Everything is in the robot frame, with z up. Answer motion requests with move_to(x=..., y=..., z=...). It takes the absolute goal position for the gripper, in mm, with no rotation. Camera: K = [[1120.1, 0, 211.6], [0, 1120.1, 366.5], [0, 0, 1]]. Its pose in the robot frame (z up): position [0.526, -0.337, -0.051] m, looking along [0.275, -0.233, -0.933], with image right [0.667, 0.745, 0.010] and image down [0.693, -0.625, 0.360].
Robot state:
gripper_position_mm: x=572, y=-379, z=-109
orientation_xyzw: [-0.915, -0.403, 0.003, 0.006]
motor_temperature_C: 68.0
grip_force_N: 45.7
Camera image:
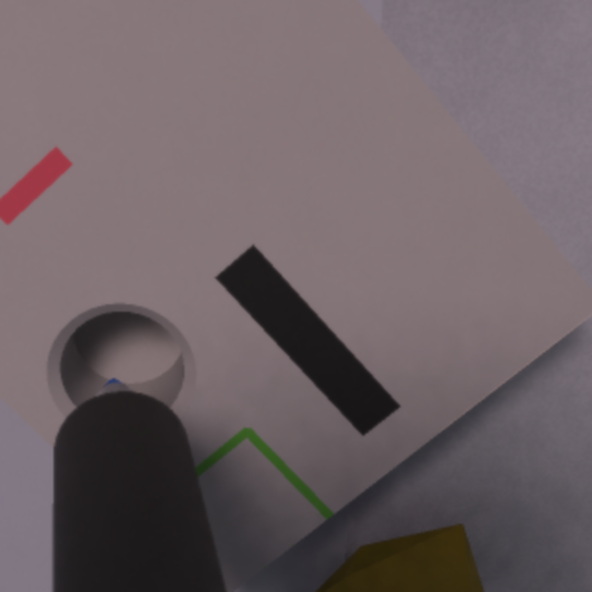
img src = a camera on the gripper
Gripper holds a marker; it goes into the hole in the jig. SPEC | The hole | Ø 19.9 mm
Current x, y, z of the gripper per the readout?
x=572, y=-379, z=-109
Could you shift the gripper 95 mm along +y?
move_to(x=572, y=-284, z=-109)
